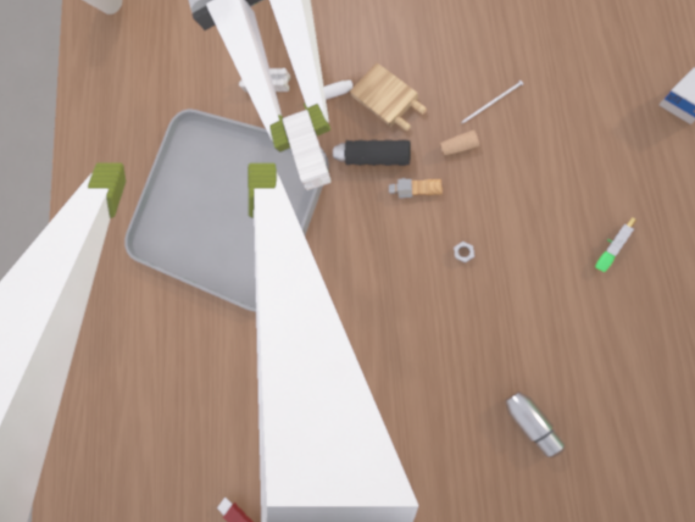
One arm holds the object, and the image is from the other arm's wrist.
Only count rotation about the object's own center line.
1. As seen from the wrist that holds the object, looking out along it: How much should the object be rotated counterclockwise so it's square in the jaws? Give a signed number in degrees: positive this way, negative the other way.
-9.7
